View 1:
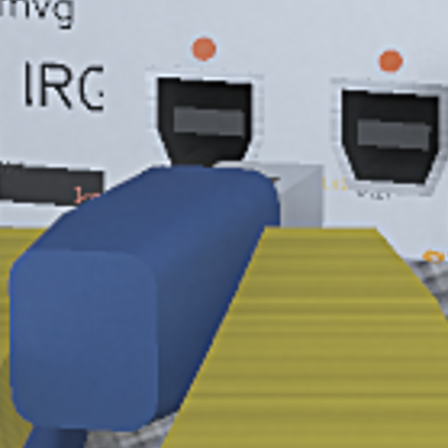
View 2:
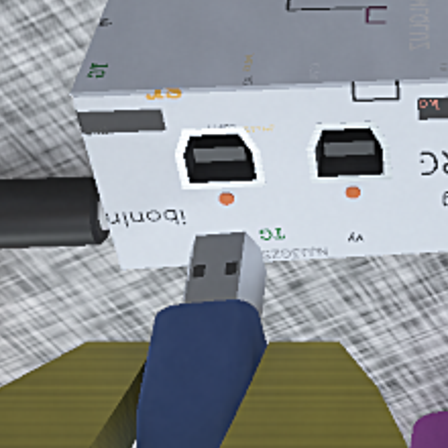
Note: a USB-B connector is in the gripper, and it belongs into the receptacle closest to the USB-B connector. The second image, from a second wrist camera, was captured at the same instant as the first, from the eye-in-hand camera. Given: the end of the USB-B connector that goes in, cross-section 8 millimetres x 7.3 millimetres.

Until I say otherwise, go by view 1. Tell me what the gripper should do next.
Tilt the USB-B connector's back end 4.3 degrees toward the bottom of the picture, pivoting on its leading end. Turn it 2.0 degrees clockwise, as seen from its back end. Move the USB-B connector 3.3 mm right. Then guide it straight in.
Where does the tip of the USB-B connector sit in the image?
[275, 208]
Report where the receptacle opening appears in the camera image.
[390, 137]
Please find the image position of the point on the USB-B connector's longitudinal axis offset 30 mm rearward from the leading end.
[82, 340]
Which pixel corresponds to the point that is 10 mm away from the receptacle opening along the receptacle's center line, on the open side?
[352, 174]
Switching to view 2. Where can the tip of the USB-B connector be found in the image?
[226, 252]
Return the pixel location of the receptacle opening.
[218, 158]
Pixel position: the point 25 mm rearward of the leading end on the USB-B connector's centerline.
[200, 440]
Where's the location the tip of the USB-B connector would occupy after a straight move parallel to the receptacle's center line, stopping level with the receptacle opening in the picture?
[244, 155]
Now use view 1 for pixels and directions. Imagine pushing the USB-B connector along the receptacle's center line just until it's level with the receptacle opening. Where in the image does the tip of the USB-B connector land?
[353, 138]
